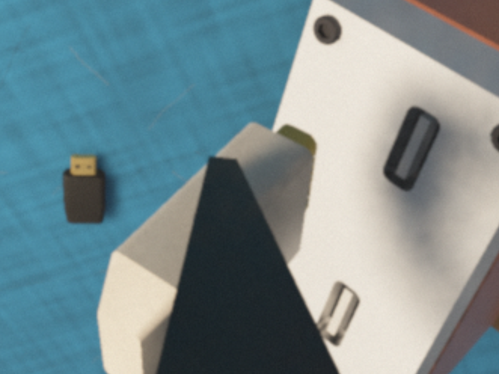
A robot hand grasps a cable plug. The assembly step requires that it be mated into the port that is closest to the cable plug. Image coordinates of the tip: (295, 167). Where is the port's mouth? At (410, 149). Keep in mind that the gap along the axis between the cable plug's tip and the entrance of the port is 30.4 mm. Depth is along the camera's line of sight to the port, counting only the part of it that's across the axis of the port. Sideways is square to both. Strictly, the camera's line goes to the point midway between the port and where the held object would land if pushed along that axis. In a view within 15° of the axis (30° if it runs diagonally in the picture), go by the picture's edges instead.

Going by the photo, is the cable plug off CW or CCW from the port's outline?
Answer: It's off 5° CCW.
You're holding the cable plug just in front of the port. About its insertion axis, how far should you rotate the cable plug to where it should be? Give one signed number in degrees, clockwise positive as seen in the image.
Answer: +5°
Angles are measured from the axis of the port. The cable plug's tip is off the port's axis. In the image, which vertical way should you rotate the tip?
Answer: Down
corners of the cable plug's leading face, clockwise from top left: (282, 119), (319, 137), (308, 213), (274, 195)
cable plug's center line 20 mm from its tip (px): (228, 240)
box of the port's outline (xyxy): [379, 101, 443, 195]
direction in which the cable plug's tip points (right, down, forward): [0.60, -0.51, 0.62]
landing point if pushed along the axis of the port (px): (387, 111)
